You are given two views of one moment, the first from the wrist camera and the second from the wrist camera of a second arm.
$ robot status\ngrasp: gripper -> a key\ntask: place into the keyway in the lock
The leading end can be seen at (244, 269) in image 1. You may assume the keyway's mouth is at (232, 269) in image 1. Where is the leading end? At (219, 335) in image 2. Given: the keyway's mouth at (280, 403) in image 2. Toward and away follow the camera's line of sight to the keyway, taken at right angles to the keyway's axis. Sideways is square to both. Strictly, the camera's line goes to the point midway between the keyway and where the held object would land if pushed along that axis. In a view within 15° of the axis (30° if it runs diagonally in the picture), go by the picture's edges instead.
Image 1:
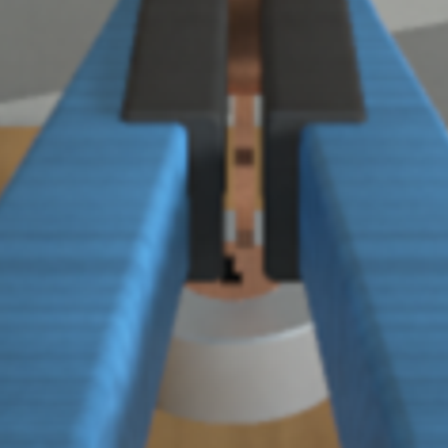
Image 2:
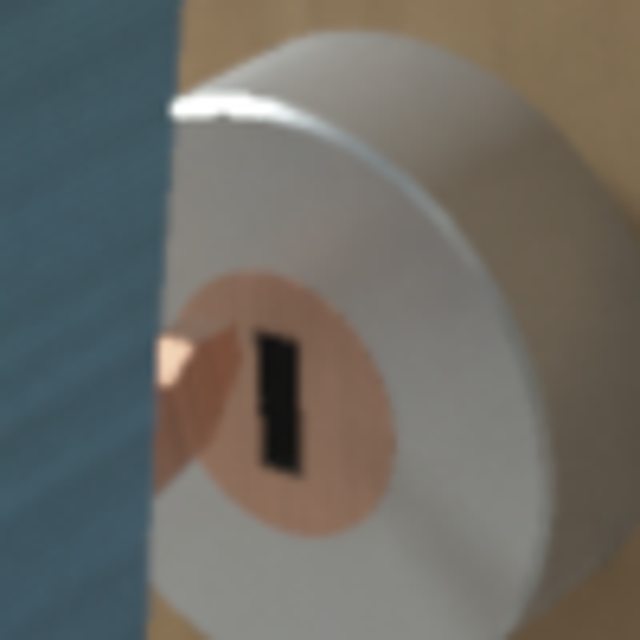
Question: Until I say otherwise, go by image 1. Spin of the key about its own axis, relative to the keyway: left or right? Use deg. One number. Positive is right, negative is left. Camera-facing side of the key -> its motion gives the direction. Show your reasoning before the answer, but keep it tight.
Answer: Across its leading end, its midline runs from (234, 269) to (254, 269)
Matched to the keyway, that would run from (234, 269) to (254, 269)
So it's rolled about 0°
=> 0

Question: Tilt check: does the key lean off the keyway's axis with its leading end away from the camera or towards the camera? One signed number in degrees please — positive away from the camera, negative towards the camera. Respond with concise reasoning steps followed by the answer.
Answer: If it were straight, the key would be seen about 59° from end-on
It's seen about 72° from end-on
Its back end leans 72 - 59 = 13° away from the camera, so its leading end points towards the camera
=> -13

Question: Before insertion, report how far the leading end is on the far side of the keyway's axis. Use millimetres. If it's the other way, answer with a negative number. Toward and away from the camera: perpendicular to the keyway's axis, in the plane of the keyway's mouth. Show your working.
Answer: Image 1: leading end at (244, 269), keyway at (232, 269)
Image 2: leading end at (219, 335), keyway at (280, 403)
Let g be the gap along the axis, d the offset away from image 1's camera, and s the offset to the right in image 1
s ≈ 1.4 mm
In image 1 it looks 0.0 mm out along the axis: 0.85 g + 0.52 d = 0.0
In image 2 it looks -3.9 mm across the axis (down is positive): 0.79 d - 0.61 s = -3.9
Solving: g = 2.4 mm, d = -3.9 mm
=> -3.9

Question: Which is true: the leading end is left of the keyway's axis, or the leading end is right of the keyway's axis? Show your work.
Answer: Leading end at (244, 269), keyway at (232, 269)
Gap along the axis ≈ 2.3 mm
Pushed straight in, it lands at (244, 288)
Its miss has a component of 12.5 px right
Scale that way ≈ 9.02 px/mm
Offset = 12.5 / 9.02 = 1.4 mm
=> right
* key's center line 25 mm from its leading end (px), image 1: (244, 42)
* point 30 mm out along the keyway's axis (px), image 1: (231, 20)
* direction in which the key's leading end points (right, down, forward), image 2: [0.57, -0.41, 0.71]
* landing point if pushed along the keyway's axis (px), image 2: (250, 316)
